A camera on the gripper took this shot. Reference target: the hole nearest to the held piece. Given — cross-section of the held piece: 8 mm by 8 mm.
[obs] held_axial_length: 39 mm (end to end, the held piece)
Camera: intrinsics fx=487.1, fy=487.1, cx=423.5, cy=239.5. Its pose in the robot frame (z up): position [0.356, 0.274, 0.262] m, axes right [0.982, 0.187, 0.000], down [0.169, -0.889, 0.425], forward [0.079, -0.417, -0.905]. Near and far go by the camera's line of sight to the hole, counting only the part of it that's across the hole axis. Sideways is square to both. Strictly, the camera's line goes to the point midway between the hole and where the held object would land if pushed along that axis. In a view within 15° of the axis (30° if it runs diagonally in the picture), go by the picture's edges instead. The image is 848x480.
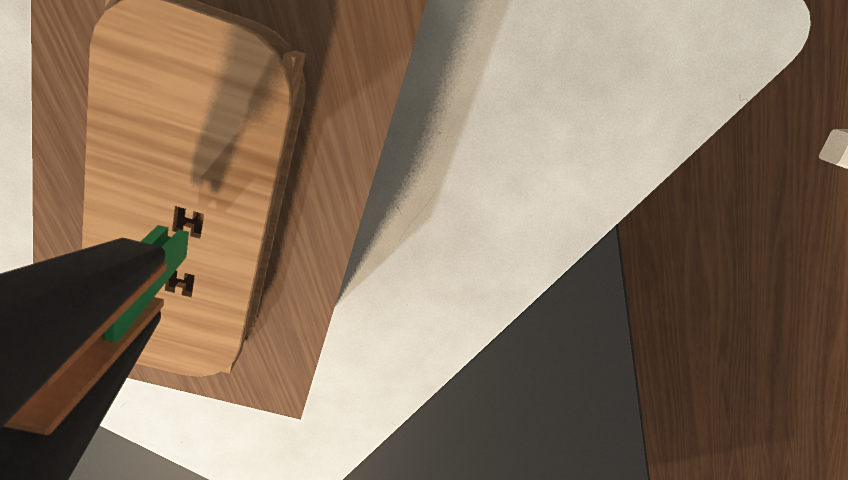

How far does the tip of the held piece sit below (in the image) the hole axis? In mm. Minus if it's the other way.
+1
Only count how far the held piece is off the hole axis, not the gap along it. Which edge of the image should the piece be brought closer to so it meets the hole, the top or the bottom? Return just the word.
top
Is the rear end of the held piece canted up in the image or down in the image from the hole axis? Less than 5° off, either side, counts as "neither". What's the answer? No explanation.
neither
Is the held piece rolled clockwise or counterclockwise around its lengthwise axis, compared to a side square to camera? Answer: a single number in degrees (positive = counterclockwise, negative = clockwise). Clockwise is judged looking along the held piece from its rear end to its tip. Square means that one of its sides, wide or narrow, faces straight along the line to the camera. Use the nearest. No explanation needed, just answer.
+30
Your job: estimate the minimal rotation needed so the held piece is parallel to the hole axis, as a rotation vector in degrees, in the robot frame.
[0, -4, 0]
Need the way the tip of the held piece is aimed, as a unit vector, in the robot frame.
[-0.07, -0.01, -1.00]
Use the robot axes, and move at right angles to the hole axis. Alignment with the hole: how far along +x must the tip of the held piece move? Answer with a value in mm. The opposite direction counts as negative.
-1
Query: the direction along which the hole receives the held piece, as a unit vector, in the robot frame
[0.00, 0.00, -1.00]
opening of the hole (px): (187, 222)
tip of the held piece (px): (173, 240)
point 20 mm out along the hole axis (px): (153, 253)
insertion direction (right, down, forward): [0.00, -0.42, 0.91]
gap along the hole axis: 12 mm
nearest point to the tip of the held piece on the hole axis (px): (169, 239)
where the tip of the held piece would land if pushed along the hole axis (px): (191, 223)
